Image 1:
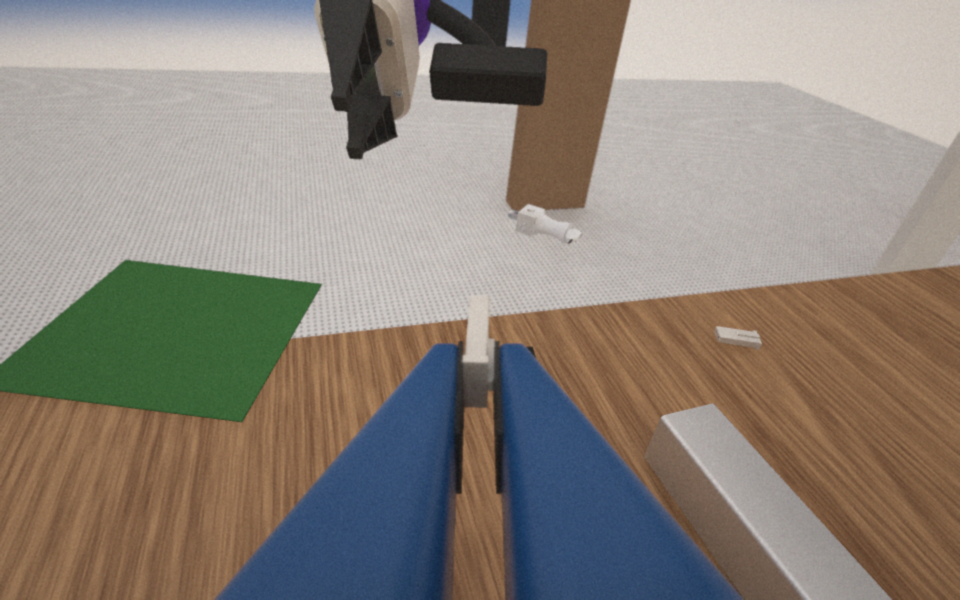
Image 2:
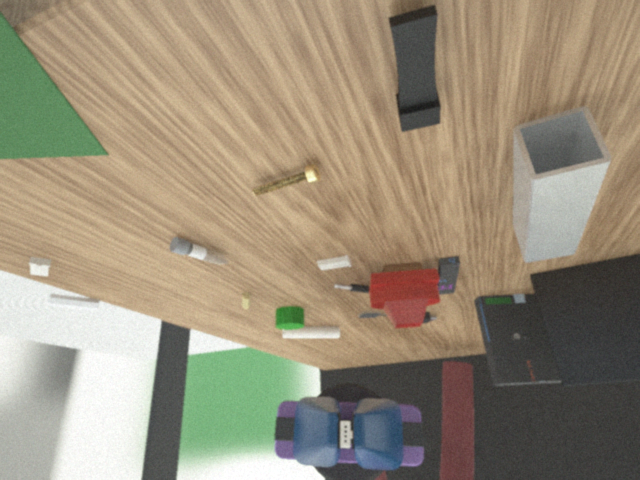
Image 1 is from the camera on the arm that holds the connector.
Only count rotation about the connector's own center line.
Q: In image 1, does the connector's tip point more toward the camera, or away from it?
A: Away
